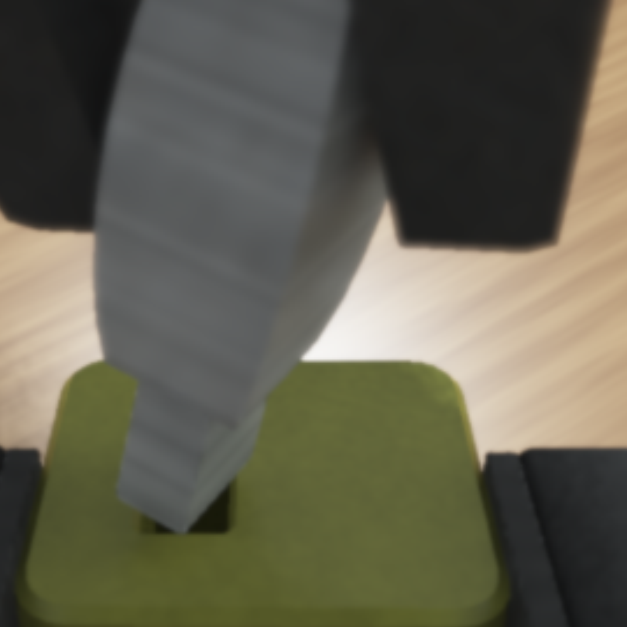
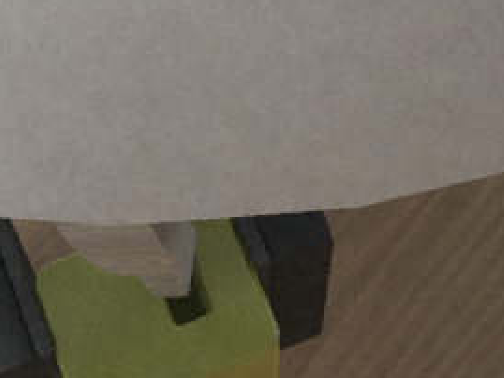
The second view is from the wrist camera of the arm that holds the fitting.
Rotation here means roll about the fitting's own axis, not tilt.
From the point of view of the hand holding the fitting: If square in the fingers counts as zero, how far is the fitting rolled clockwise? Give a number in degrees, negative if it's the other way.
7
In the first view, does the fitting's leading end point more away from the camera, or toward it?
away
